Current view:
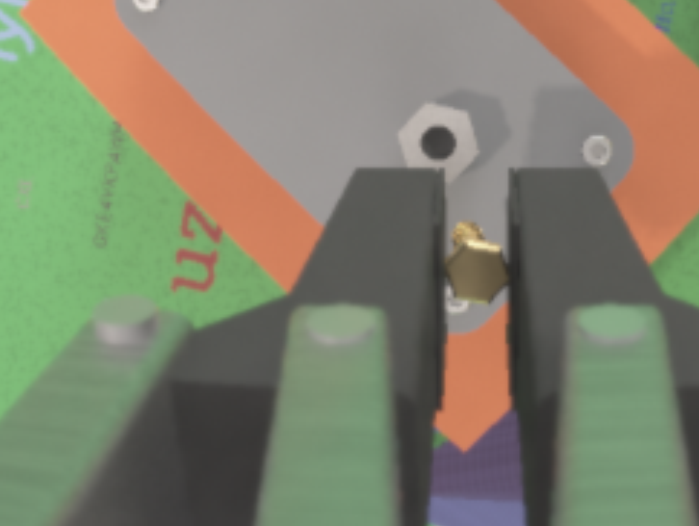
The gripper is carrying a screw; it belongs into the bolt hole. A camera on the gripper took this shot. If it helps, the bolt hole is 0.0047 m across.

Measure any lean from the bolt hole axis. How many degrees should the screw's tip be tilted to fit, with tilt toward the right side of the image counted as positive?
3°

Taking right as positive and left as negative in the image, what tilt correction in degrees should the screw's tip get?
3°

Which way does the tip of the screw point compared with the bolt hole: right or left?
Left

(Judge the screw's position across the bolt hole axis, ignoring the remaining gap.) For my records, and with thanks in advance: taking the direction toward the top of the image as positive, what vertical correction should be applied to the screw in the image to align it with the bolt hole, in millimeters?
+12 mm

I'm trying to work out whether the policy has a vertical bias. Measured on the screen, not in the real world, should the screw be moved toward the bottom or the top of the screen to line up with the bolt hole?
Top

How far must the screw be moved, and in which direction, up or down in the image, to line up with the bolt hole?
12 mm up

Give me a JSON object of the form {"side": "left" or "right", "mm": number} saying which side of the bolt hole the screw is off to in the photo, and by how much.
{"side": "right", "mm": 4}
